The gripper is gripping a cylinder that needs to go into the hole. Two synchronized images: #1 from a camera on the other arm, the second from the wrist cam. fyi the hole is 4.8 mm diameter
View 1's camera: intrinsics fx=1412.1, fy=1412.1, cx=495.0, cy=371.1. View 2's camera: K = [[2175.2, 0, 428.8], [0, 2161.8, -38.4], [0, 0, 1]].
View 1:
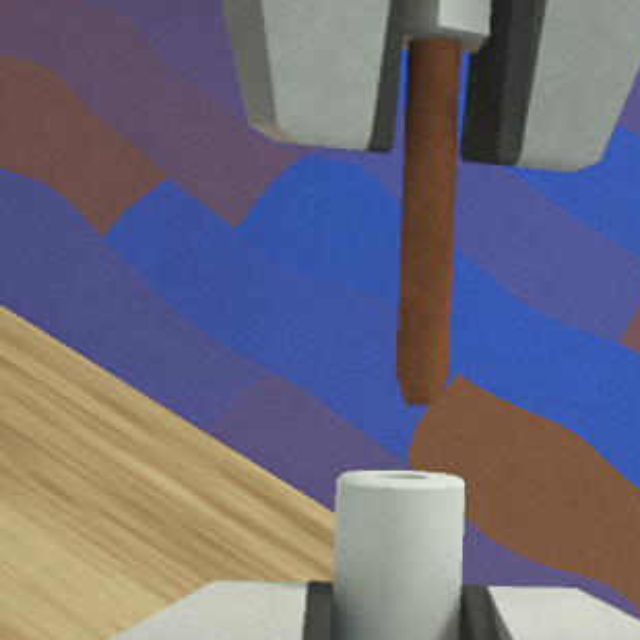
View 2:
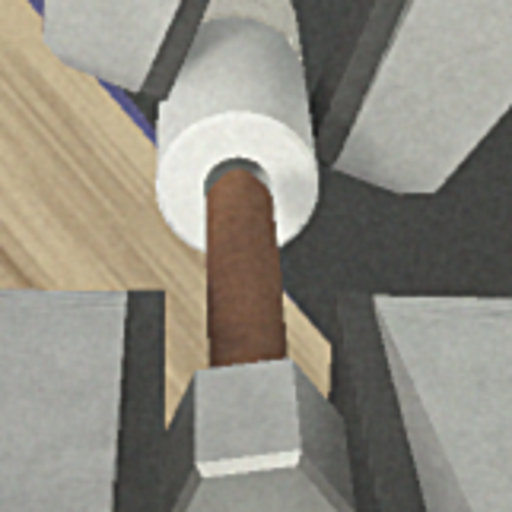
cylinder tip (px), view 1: (420, 405)
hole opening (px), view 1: (401, 476)
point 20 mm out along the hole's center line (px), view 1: (410, 247)
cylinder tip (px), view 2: (238, 188)
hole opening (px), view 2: (237, 188)
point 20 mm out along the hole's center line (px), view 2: (245, 326)
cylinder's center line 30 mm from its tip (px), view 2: (252, 425)
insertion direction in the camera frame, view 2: [-0.11, -0.32, 0.94]
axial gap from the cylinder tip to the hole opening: 6 mm
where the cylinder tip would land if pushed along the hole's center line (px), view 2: (236, 149)
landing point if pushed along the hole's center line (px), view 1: (417, 480)

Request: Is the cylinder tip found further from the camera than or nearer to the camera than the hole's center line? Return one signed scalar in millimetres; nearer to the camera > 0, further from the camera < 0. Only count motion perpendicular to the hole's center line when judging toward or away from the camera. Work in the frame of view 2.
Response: 3
